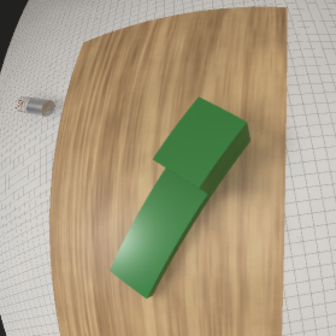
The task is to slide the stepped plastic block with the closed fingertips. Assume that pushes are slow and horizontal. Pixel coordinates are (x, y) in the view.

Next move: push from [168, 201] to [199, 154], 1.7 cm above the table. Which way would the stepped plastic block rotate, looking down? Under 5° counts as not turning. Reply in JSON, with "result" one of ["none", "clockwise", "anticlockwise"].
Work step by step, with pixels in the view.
In the view, it goes mostly up.
The center of mass is at [185, 179].
The push's line passes through the center of mass.
Pushing up, through the center of mass, slides it with almost no turn.
Answer: {"result": "none"}
